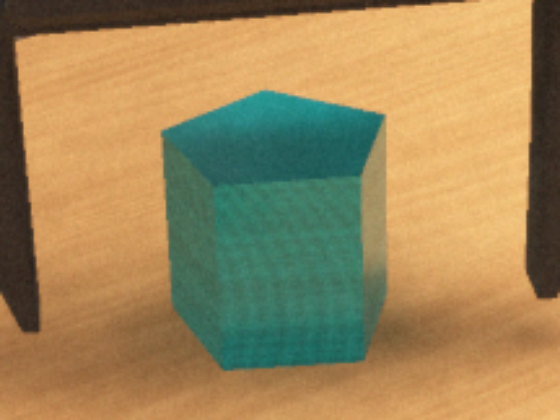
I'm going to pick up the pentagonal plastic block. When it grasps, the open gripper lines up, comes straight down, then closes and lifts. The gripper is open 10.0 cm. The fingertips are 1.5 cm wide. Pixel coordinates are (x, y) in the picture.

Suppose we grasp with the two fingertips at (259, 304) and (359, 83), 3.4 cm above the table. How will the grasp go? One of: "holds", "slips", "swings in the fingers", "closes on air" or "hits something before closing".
holds
